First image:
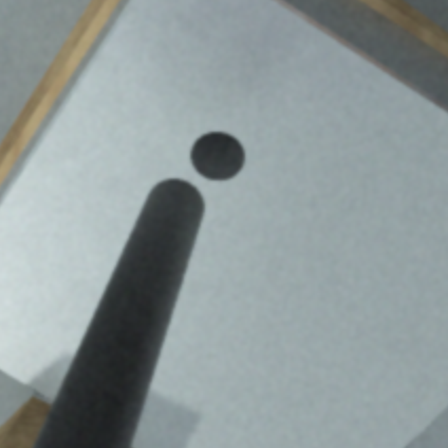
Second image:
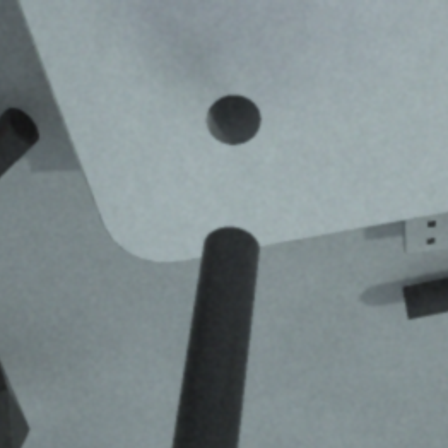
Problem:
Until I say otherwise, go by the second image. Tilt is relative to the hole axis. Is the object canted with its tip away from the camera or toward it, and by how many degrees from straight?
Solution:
Tip toward the camera, 6.9°

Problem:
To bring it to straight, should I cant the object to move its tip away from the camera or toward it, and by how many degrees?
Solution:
Tip away from the camera, 6.9°

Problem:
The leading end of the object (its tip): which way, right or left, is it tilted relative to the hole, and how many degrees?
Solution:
Right, 4.8°

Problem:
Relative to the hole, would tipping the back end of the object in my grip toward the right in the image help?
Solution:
Yes

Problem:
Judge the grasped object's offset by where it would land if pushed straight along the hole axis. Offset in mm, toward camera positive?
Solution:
-5.8 mm

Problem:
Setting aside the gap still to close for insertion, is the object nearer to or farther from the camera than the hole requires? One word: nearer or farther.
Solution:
farther

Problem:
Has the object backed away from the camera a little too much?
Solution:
Yes
